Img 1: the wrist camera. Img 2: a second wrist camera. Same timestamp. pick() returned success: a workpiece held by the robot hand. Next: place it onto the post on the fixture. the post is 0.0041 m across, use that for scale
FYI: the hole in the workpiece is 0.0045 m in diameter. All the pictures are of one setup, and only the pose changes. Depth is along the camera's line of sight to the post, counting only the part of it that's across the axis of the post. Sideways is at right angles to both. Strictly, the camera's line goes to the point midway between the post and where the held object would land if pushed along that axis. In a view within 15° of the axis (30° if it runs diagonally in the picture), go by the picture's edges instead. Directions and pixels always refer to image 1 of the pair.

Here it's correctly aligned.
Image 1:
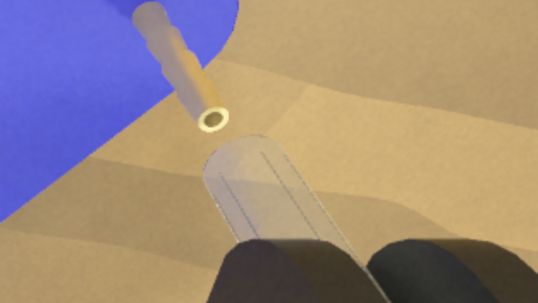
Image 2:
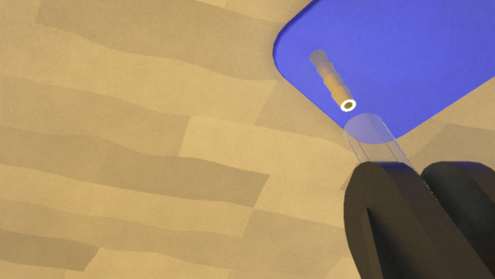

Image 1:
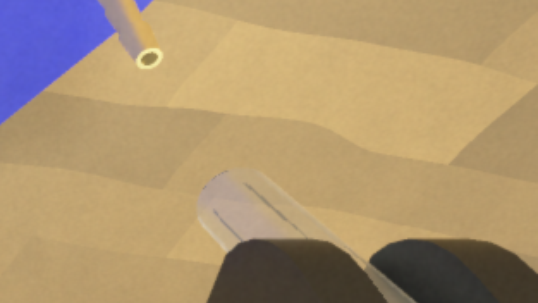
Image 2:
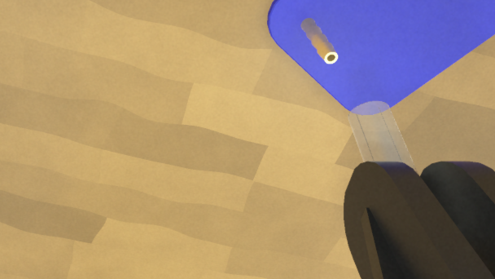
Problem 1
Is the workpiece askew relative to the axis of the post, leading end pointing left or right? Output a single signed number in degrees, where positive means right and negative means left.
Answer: -9

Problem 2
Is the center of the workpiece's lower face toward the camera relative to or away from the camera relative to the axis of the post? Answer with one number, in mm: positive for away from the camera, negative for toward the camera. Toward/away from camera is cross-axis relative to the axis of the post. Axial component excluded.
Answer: -0.1

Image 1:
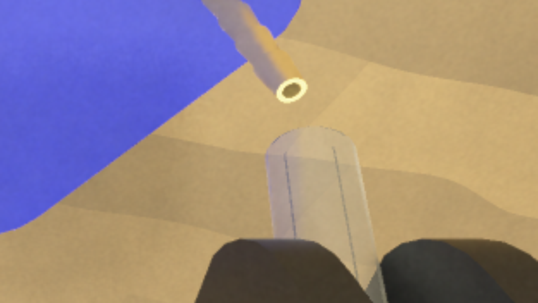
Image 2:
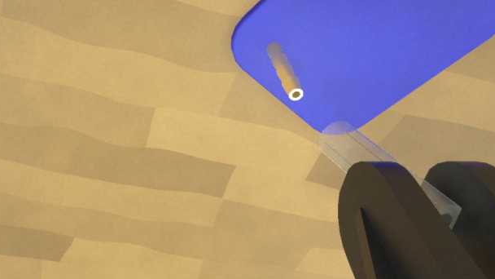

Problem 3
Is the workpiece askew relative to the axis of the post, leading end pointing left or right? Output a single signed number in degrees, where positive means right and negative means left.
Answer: 16

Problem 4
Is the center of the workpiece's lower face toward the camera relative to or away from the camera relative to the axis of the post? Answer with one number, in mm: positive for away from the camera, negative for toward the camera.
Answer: -4.3

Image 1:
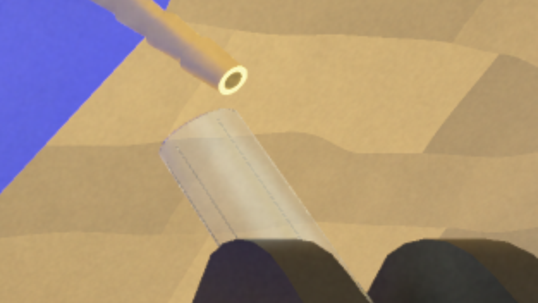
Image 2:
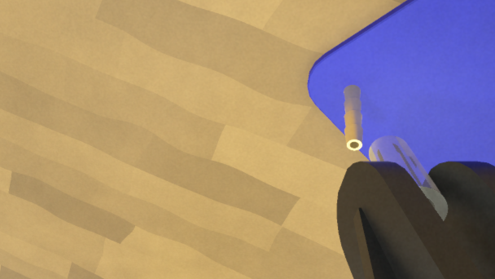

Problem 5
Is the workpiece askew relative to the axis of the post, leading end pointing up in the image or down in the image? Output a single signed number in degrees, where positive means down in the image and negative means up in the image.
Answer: -16

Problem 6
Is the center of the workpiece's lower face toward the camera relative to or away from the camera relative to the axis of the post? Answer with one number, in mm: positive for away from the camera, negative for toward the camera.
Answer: -3.5

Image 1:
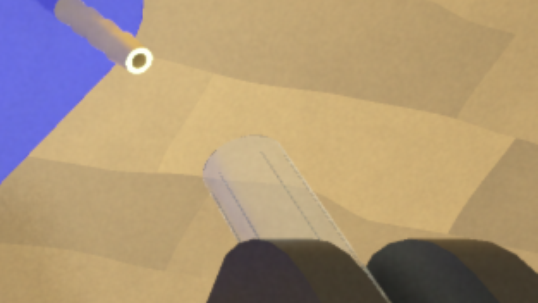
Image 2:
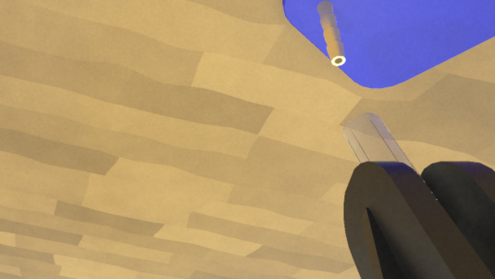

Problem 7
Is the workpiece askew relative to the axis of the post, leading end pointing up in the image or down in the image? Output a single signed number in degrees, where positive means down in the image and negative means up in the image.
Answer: -14

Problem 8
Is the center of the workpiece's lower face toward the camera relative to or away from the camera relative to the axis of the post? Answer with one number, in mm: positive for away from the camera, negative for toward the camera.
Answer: 1.7

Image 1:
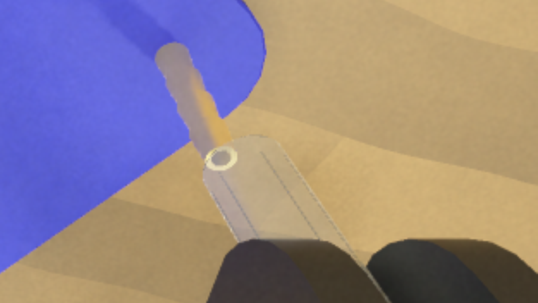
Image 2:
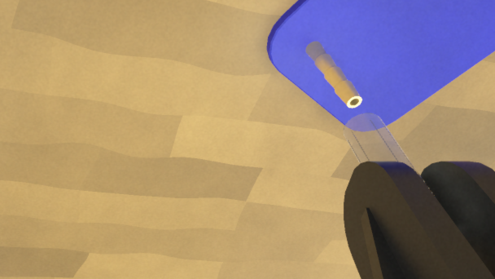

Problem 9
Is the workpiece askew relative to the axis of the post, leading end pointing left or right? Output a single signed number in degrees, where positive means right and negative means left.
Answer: -3

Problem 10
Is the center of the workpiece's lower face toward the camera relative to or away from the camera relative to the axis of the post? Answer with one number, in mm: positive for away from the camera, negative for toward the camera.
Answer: -2.3
